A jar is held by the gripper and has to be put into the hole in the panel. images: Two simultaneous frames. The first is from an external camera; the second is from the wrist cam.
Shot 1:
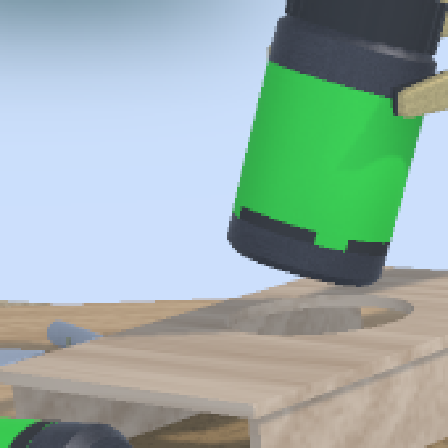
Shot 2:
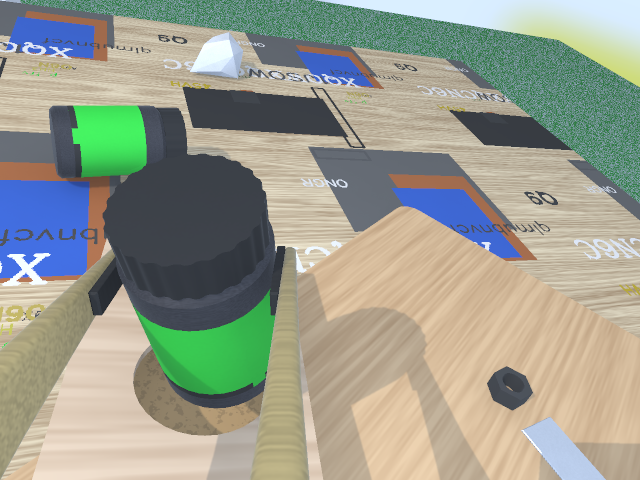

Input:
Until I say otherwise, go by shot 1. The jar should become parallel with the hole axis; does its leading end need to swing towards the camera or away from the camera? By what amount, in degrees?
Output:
0°
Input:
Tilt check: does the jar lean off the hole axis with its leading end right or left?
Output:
left
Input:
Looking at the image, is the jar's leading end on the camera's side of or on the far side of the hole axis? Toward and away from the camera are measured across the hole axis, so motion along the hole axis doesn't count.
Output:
far side
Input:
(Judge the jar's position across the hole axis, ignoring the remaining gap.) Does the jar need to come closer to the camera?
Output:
Yes.
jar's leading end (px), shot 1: (302, 264)
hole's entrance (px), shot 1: (318, 314)
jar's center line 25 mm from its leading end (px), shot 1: (327, 164)
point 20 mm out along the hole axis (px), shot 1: (312, 232)
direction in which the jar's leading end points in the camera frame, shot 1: [-0.26, 0.91, 0.33]
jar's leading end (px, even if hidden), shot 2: (225, 353)
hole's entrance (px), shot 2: (206, 375)
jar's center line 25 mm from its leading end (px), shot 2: (213, 310)
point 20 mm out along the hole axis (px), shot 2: (212, 332)
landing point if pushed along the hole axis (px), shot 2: (221, 377)
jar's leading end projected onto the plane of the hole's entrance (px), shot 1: (305, 311)
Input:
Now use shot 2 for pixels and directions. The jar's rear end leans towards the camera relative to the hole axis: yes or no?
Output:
yes
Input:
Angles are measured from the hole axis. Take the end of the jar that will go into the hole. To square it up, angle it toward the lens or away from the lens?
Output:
Toward the lens
